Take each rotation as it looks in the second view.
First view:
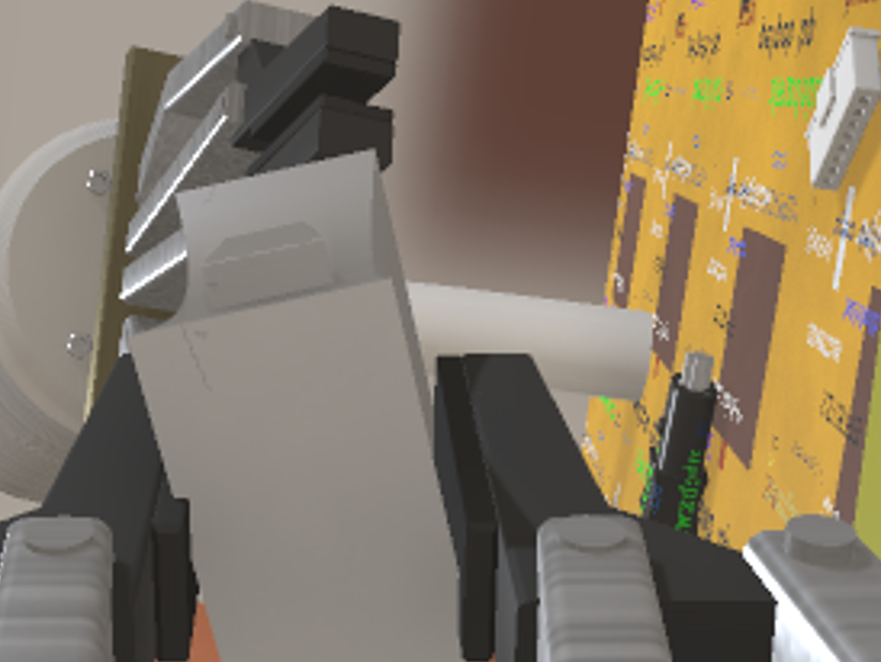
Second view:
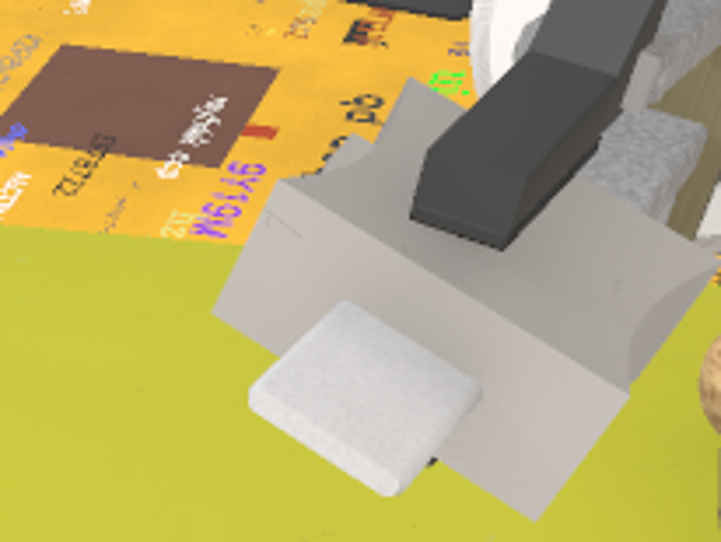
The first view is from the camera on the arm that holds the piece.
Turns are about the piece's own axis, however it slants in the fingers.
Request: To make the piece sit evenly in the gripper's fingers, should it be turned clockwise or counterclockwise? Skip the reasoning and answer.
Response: Counterclockwise

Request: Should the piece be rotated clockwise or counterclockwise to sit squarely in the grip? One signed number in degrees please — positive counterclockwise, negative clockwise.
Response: +13.0
